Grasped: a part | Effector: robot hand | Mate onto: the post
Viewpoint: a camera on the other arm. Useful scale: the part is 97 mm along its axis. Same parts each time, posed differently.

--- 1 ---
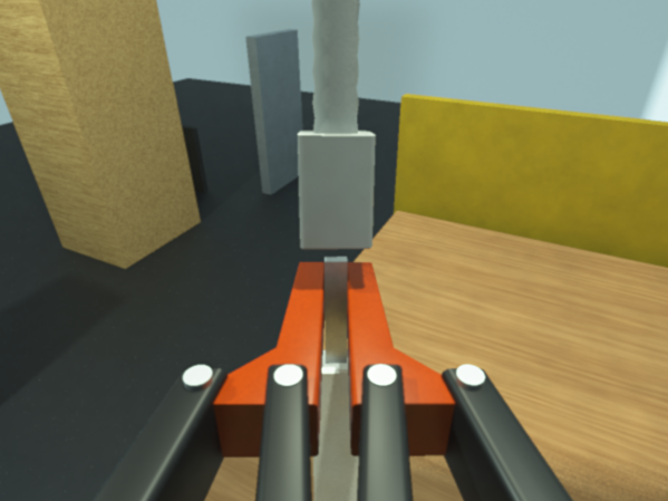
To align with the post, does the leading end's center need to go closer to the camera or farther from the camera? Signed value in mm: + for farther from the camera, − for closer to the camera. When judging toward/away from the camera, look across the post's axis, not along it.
0.0
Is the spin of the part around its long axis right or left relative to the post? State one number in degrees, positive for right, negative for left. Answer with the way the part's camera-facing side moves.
0
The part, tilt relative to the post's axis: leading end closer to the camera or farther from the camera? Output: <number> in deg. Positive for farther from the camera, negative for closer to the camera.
0
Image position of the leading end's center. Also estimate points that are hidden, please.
(335, 240)
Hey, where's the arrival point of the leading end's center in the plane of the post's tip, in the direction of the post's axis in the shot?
(335, 259)
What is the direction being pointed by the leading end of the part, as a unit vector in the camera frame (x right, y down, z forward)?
[-0.01, 0.95, 0.31]

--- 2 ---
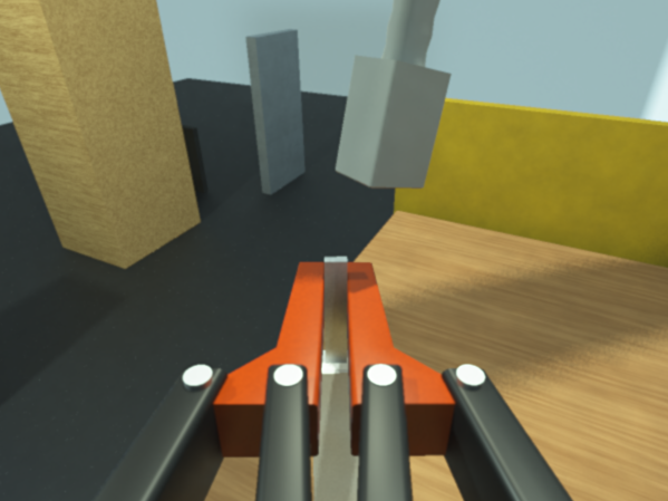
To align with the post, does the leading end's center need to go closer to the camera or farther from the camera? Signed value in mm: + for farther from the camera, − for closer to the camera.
-0.6
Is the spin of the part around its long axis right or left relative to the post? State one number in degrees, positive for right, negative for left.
33
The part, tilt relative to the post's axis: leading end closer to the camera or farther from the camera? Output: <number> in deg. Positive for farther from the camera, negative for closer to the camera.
3
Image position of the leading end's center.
(379, 179)
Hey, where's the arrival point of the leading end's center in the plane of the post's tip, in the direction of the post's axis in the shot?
(376, 259)
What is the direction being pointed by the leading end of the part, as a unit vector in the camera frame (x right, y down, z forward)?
[-0.18, 0.92, 0.35]

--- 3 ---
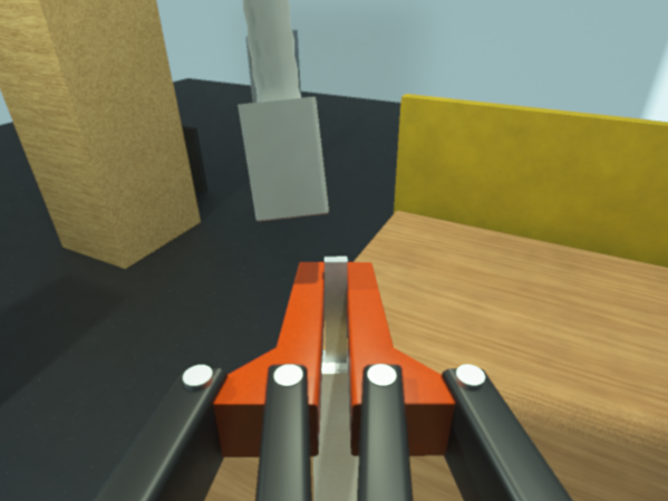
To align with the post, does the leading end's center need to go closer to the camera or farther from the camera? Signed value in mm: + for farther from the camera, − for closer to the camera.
-1.9
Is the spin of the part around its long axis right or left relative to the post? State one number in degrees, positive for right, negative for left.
0
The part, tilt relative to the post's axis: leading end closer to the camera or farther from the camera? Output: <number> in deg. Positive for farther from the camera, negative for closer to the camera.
-4
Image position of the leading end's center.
(294, 212)
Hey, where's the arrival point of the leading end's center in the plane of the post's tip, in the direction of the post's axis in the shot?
(295, 257)
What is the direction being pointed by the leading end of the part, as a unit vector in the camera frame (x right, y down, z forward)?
[0.10, 0.96, 0.25]

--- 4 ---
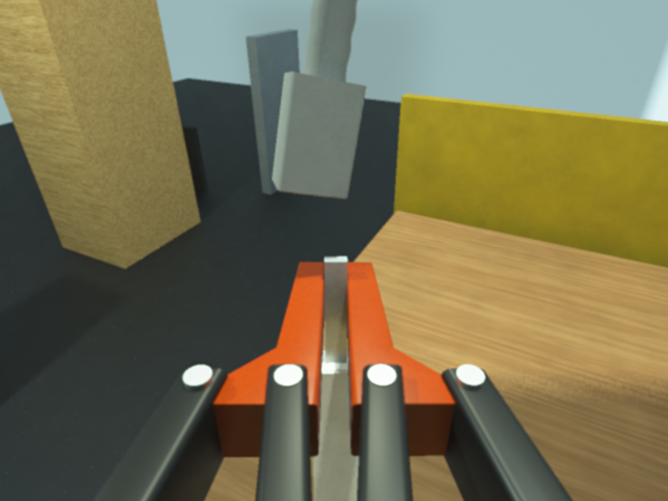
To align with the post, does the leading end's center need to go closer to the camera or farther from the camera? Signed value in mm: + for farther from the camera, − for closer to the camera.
-3.9
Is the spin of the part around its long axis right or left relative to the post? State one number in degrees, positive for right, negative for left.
11
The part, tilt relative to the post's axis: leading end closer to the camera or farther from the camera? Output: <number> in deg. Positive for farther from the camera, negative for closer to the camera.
0
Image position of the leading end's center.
(308, 189)
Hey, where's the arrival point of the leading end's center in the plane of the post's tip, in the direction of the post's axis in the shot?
(309, 254)
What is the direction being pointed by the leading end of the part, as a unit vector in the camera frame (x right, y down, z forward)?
[-0.17, 0.94, 0.30]

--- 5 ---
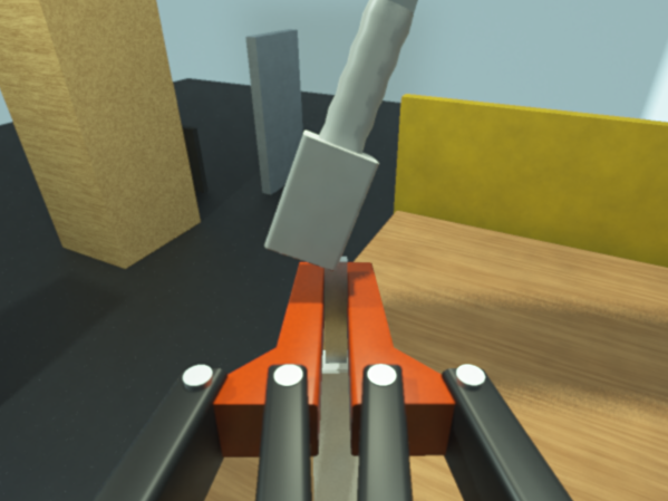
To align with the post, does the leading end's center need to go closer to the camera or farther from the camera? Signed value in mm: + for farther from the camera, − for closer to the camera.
4.9
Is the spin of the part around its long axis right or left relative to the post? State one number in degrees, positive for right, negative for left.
1
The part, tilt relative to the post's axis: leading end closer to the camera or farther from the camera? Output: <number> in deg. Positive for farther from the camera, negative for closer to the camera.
0
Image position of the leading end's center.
(301, 250)
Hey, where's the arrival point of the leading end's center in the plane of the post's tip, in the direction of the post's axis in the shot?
(301, 267)
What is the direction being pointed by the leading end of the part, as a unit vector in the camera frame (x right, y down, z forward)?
[-0.36, 0.89, 0.26]

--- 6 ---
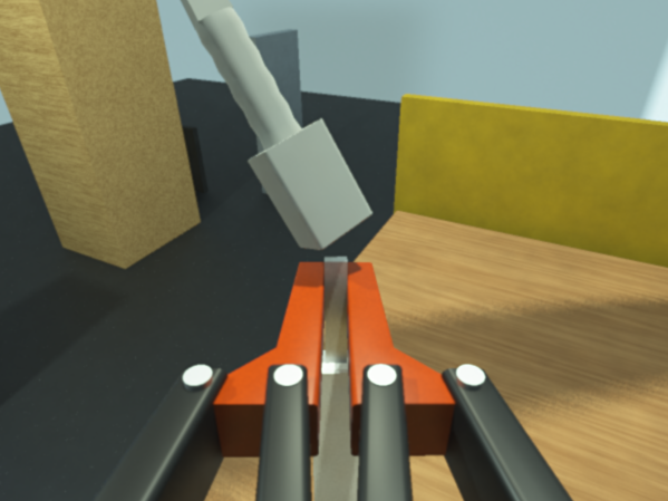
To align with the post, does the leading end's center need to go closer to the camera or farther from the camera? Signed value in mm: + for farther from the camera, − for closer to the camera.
-3.5
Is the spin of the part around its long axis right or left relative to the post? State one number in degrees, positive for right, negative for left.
28
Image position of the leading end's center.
(335, 231)
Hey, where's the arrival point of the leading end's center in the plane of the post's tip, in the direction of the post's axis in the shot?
(335, 254)
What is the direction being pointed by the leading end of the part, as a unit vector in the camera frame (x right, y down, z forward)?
[0.47, 0.83, 0.28]

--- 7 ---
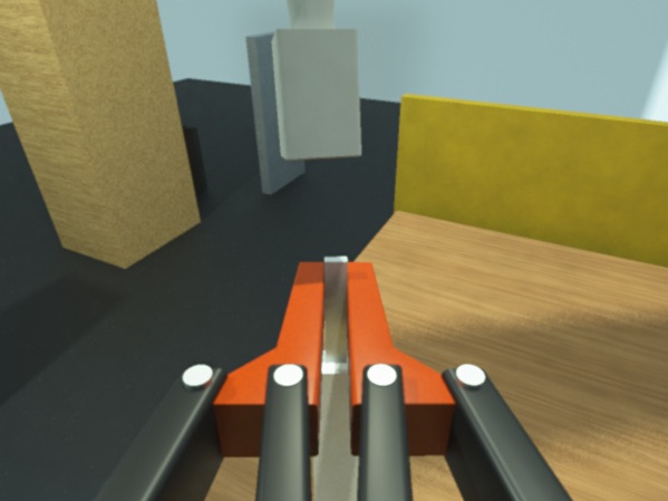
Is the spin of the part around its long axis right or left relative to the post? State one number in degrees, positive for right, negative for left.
10
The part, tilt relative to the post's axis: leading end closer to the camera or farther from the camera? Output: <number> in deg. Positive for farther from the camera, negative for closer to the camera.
-3
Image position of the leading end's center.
(319, 156)
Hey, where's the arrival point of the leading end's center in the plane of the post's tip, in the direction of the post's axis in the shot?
(320, 259)
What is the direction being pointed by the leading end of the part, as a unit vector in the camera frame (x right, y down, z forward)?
[0.04, 0.96, 0.27]

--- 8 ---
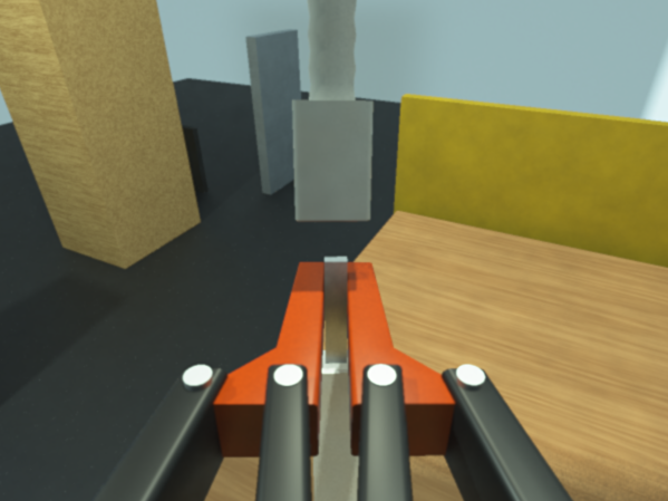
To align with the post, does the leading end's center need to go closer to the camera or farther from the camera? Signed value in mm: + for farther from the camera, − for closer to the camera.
1.5
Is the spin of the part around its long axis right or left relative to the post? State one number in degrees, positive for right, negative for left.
0
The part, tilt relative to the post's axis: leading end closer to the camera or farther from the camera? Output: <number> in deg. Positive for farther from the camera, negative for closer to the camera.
0
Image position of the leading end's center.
(332, 213)
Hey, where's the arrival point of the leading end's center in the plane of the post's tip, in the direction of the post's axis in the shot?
(332, 261)
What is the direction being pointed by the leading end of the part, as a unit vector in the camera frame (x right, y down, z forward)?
[-0.01, 0.95, 0.31]
